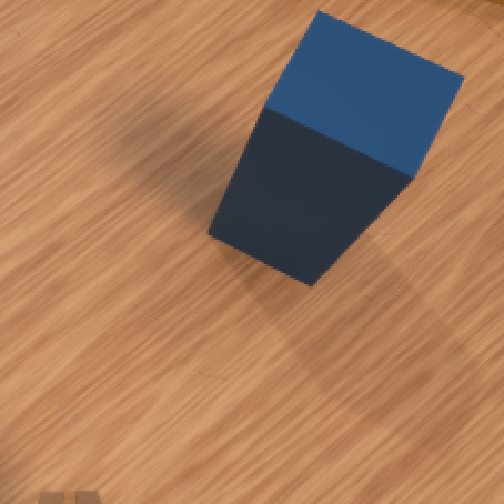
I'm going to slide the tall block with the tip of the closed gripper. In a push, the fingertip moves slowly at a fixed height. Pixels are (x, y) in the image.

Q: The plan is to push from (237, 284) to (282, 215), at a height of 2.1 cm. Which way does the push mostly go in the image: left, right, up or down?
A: up

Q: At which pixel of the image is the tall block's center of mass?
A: (314, 168)

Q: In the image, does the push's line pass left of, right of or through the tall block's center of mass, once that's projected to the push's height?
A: Through it

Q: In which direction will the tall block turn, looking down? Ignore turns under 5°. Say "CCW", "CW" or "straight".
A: straight
